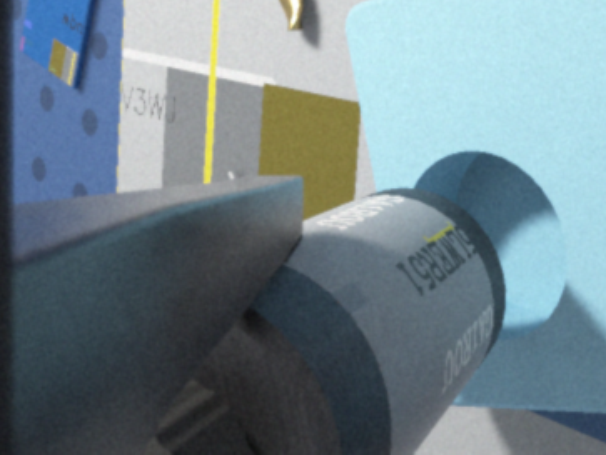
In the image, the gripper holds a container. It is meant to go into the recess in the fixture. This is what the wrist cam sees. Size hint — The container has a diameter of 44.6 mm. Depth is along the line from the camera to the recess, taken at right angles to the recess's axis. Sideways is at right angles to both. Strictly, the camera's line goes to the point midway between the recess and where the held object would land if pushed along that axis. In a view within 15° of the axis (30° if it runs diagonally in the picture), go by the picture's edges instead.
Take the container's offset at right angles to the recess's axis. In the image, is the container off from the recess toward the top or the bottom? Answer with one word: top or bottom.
bottom

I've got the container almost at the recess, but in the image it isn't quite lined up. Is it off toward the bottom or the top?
bottom

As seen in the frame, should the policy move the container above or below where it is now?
Above

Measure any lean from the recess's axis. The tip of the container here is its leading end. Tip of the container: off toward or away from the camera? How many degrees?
Away, 15°

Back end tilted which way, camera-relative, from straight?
Toward the camera.

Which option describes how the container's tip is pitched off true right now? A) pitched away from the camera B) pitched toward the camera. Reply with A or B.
A

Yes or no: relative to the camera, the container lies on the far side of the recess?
Yes

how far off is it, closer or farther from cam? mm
farther, 5.6 mm

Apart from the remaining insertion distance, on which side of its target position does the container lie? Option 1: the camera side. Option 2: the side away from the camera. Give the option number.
2
